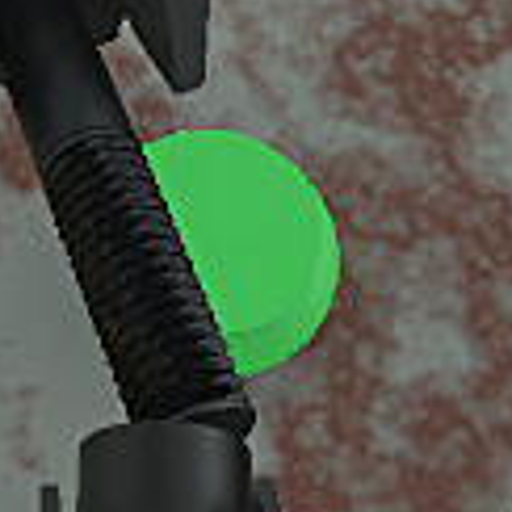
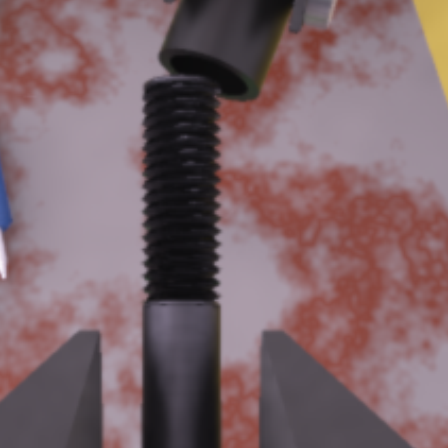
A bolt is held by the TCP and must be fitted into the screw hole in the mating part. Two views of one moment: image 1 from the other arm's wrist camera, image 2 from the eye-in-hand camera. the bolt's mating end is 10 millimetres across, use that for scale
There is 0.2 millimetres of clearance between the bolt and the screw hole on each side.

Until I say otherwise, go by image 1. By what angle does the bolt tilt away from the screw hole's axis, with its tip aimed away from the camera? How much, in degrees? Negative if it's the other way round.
-4
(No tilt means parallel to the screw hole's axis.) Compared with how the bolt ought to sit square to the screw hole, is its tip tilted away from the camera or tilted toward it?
Toward it
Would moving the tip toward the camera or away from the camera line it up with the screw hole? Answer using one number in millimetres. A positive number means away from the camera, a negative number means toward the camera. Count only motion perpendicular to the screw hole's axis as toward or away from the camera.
-1
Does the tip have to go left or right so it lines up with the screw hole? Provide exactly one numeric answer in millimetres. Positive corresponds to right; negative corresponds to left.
-3
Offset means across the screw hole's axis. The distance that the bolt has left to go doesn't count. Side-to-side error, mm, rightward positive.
3 mm
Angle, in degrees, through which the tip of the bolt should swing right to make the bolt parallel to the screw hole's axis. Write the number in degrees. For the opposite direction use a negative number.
-21
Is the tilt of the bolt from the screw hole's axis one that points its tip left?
No
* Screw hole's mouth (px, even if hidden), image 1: (164, 454)
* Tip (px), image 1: (201, 439)
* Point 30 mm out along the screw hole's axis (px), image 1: (166, 121)
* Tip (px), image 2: (181, 84)
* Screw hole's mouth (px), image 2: (208, 75)
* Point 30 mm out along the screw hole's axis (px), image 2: (120, 300)
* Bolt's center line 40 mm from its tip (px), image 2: (181, 407)
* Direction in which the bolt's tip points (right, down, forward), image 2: [0.00, -1.00, 0.08]
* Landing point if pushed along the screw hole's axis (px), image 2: (186, 71)
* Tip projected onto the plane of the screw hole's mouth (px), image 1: (201, 462)
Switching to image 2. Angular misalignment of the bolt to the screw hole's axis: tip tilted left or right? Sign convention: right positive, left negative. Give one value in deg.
-21
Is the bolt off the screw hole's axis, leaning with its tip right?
No
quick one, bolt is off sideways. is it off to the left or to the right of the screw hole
to the left
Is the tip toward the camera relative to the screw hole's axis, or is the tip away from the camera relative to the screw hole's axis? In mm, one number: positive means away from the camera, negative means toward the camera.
2
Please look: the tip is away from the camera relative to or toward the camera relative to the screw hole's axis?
Away
